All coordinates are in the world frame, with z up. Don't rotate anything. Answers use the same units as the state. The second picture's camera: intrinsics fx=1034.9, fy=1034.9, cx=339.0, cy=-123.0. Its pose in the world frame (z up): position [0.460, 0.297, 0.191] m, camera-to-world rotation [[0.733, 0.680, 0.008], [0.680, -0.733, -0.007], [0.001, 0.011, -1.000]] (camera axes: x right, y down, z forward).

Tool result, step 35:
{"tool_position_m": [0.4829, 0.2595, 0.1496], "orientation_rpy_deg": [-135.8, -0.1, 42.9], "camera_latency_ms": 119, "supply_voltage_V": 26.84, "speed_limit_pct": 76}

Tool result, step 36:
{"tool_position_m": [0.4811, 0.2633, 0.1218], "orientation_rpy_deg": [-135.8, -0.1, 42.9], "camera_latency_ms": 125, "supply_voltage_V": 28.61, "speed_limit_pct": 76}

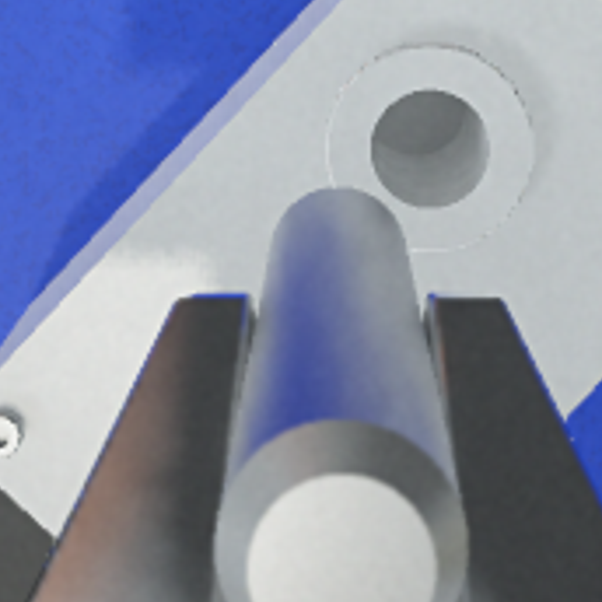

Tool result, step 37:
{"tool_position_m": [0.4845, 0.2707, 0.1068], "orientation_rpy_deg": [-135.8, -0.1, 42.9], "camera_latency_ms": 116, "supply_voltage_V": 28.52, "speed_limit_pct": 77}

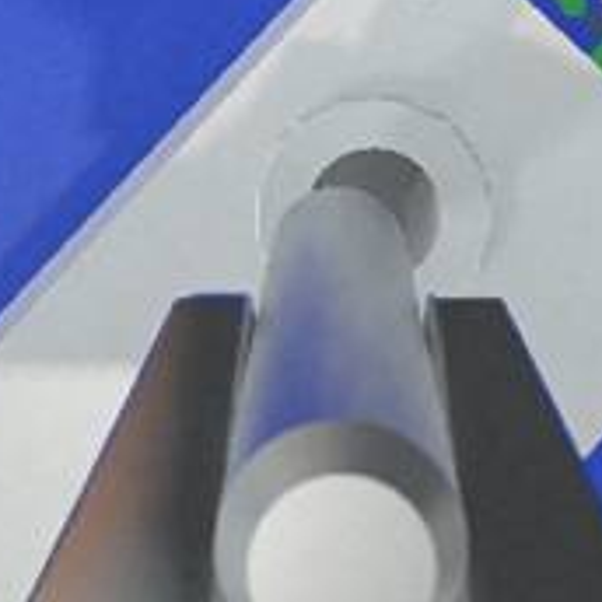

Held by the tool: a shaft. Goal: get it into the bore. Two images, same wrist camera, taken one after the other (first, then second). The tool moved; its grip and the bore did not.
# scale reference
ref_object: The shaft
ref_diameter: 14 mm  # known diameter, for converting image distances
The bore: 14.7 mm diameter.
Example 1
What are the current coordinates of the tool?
[0.4845, 0.2707, 0.1068]

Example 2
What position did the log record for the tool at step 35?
[0.4829, 0.2595, 0.1496]

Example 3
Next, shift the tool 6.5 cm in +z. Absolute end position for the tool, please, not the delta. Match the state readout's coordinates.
[0.4845, 0.2707, 0.1718]

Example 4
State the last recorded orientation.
[-135.8, -0.1, 42.9]
